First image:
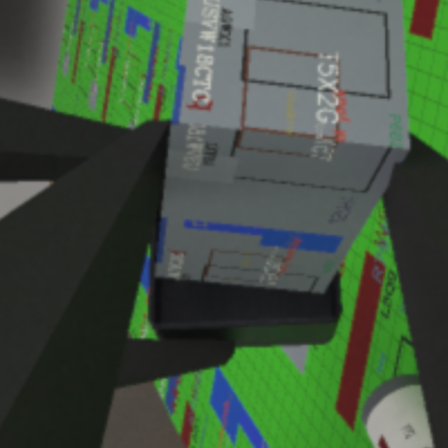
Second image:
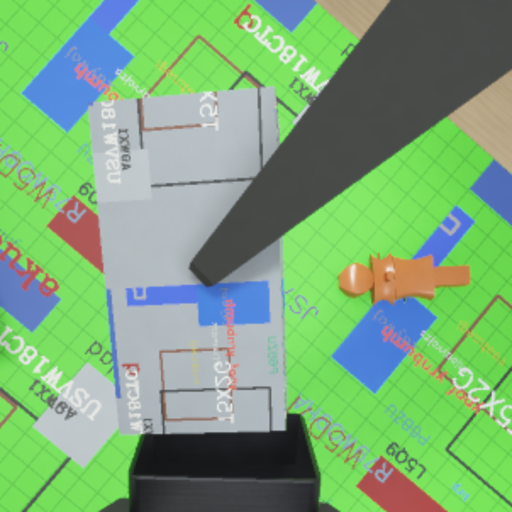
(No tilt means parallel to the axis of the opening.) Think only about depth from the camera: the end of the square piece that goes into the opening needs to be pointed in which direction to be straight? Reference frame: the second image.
Away from the camera
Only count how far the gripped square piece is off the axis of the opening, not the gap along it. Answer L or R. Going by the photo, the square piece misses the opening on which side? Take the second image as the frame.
L
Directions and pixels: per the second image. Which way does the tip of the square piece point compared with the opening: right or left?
Right
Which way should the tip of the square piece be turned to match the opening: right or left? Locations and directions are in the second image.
Left
